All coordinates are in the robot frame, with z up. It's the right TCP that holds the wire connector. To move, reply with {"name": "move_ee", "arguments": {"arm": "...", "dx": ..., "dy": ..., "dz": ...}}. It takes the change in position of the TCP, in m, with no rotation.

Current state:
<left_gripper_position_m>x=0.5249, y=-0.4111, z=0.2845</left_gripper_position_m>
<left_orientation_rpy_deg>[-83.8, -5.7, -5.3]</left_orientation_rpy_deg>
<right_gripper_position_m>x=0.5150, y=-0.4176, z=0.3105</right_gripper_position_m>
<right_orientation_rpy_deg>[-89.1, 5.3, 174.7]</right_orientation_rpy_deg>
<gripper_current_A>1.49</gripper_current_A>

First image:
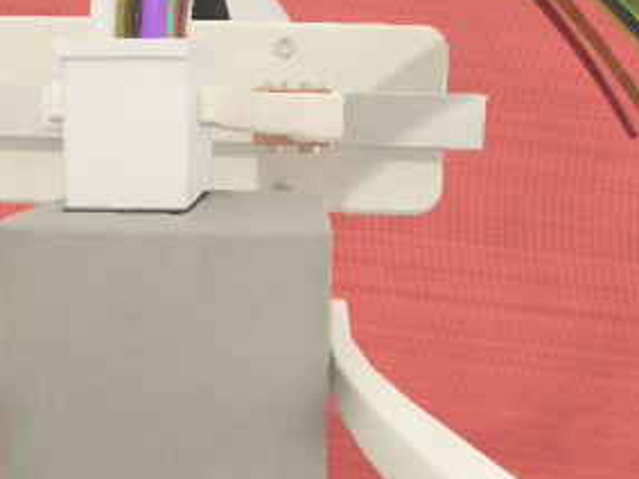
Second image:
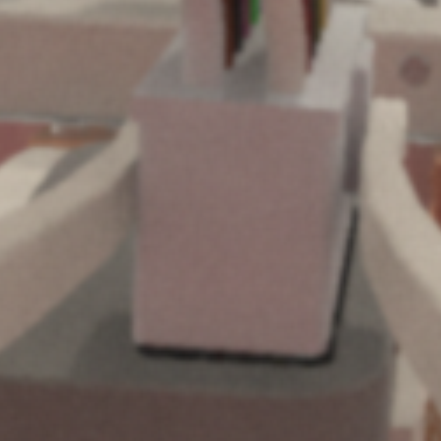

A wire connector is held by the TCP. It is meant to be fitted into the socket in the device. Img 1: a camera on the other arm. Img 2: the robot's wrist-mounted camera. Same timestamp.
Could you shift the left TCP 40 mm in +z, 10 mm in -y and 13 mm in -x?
{"name": "move_ee", "arguments": {"arm": "left", "dx": -0.0130, "dy": -0.0100, "dz": 0.0400}}
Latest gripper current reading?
1.49 A
